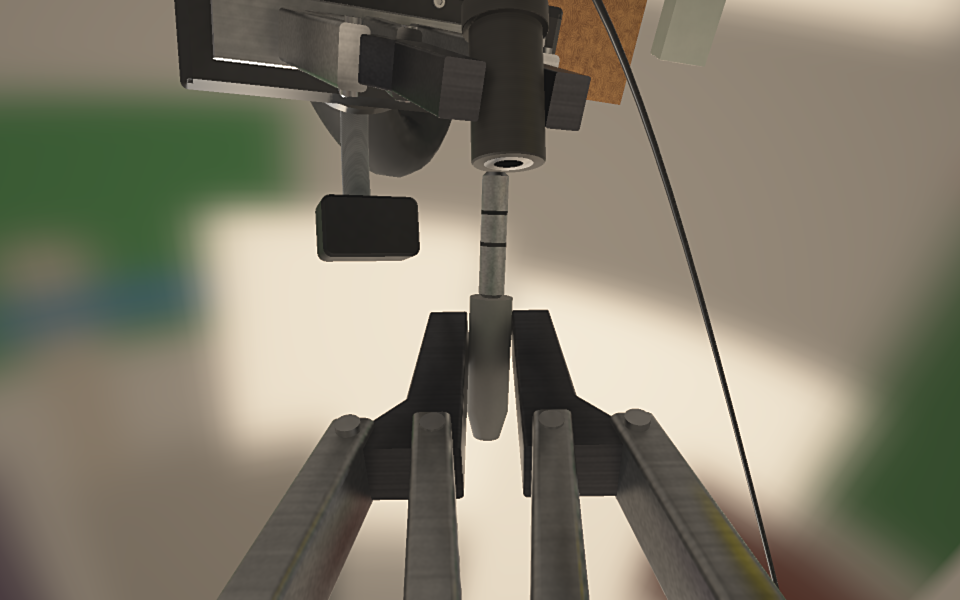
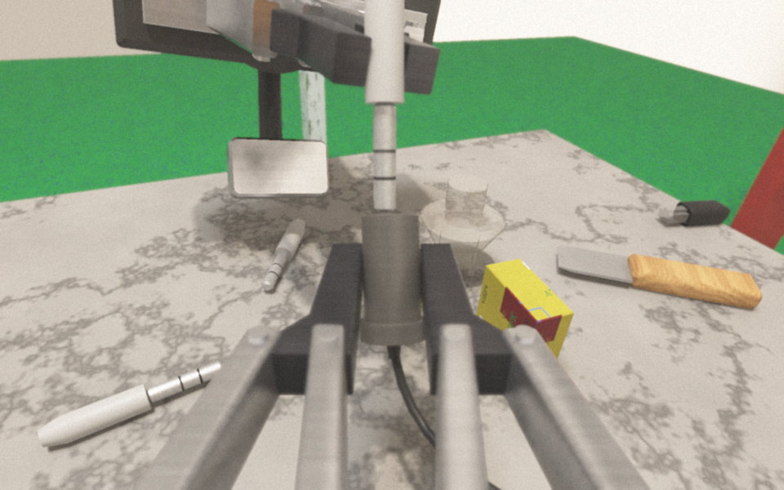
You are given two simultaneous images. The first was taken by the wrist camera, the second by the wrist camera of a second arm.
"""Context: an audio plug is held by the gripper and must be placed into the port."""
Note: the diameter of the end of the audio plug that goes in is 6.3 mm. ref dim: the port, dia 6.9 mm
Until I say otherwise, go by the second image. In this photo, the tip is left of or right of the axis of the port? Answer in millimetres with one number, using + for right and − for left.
-1
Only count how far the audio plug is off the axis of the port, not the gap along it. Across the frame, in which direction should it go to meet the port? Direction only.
right
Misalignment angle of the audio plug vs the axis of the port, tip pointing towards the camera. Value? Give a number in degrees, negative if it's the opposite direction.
-12
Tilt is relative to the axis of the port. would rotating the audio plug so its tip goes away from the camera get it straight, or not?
no
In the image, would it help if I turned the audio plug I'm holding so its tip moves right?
Yes
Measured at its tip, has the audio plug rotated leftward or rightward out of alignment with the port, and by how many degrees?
Leftward, 2°
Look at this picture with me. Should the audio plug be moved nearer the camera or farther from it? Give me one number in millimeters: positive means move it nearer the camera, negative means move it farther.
-4 mm
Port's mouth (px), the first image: (508, 163)
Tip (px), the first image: (495, 172)
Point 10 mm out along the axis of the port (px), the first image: (509, 206)
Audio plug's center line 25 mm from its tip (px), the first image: (492, 276)
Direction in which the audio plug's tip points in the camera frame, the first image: [0.03, -0.98, -0.17]
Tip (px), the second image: (384, 210)
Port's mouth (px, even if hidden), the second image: (390, 215)
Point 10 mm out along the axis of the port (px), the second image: (389, 181)
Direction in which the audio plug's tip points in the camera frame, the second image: [0.00, 0.98, 0.21]
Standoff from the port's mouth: 1 mm
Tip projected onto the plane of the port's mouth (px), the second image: (384, 214)
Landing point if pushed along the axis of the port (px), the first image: (495, 167)
